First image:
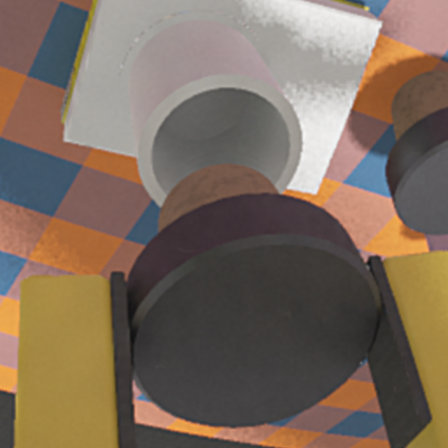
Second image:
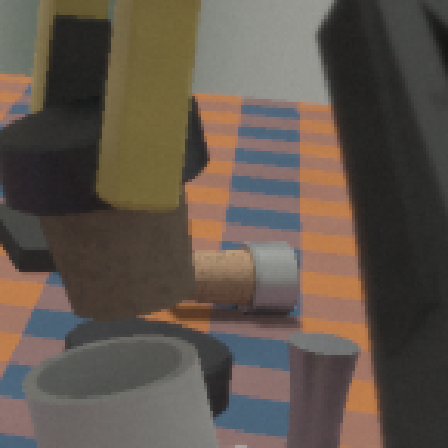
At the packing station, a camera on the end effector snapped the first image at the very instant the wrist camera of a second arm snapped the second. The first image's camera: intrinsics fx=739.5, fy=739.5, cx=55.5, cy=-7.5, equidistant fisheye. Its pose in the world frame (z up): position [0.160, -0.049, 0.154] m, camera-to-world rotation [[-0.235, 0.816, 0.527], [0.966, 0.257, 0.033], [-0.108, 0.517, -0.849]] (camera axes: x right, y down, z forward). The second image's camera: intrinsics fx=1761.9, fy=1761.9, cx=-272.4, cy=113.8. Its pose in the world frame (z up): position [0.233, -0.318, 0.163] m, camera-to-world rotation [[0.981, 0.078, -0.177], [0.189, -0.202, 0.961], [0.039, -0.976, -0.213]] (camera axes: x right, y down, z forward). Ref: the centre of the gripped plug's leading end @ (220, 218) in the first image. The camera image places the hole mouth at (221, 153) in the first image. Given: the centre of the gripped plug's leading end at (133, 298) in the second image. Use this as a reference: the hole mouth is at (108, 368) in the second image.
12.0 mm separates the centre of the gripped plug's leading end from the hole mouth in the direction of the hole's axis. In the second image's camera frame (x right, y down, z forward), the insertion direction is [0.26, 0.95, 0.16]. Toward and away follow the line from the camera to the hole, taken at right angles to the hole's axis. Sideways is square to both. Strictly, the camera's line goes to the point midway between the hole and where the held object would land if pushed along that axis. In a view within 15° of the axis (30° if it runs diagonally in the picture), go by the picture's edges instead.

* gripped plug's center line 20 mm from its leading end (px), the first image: (240, 285)
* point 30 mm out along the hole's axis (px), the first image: (253, 241)
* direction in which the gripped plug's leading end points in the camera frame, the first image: [0.04, -0.25, 0.97]
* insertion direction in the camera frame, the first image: [0.04, -0.25, 0.97]
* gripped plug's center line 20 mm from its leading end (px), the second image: (108, 192)
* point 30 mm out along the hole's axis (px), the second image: (71, 212)
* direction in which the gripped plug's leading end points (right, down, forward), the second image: [0.26, 0.95, 0.16]
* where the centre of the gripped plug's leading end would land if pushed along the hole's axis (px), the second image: (148, 360)
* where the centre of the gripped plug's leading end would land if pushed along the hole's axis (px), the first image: (210, 186)
